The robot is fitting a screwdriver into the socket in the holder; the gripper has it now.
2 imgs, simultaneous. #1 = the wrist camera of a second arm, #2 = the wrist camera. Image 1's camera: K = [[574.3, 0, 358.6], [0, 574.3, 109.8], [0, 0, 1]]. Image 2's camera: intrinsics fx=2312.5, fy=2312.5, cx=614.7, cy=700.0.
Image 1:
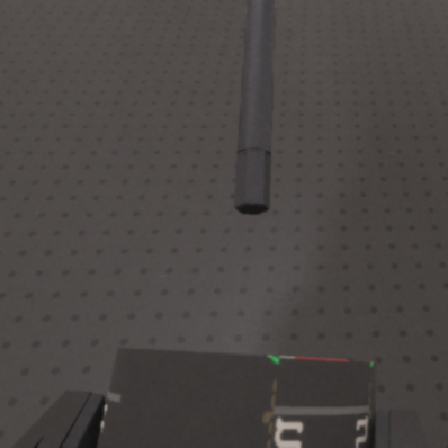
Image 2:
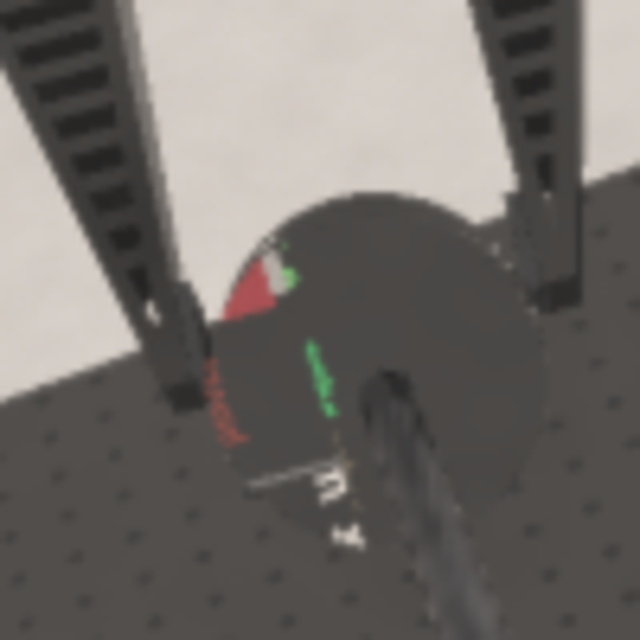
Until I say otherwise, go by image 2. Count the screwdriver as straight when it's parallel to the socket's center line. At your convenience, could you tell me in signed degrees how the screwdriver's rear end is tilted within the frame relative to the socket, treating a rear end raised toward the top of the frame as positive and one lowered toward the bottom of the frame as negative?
-4°
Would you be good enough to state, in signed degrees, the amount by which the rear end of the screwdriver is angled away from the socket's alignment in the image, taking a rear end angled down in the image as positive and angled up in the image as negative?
+4°
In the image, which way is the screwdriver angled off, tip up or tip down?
Tip up
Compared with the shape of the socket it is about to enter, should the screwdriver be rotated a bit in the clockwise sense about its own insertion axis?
No
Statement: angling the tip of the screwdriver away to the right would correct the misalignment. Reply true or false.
true
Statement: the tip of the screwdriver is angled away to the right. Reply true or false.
false
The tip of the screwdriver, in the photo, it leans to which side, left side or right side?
left
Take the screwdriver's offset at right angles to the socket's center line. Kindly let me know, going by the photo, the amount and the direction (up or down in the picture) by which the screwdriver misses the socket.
Up, 5.4 mm
